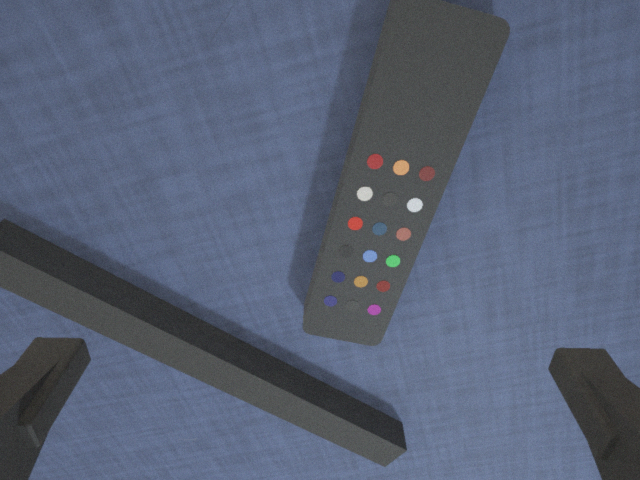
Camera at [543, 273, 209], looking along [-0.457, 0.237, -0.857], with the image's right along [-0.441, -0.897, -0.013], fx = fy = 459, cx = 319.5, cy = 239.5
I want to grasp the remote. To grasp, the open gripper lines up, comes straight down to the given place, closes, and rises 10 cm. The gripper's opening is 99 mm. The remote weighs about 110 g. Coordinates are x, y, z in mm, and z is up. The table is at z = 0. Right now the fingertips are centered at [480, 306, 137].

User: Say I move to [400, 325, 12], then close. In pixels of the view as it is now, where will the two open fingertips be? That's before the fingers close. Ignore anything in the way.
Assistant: [264, 291] and [448, 295]

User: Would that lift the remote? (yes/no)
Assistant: yes

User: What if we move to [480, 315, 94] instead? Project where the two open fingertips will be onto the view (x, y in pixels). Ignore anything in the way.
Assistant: [129, 255] and [460, 261]

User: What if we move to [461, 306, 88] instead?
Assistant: [194, 277] and [499, 283]
